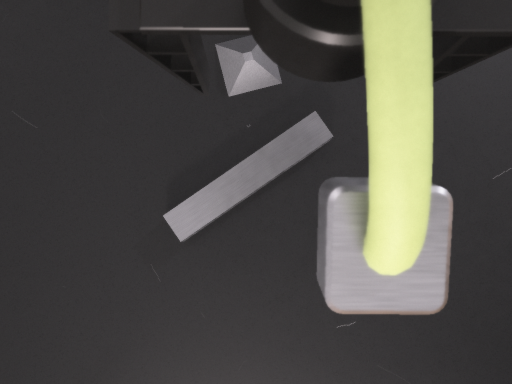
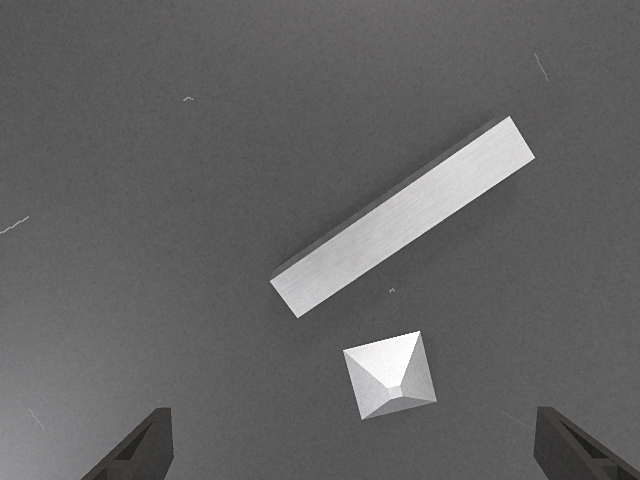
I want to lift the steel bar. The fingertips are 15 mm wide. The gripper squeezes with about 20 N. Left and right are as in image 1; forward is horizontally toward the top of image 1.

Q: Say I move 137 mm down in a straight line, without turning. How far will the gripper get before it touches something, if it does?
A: All the way
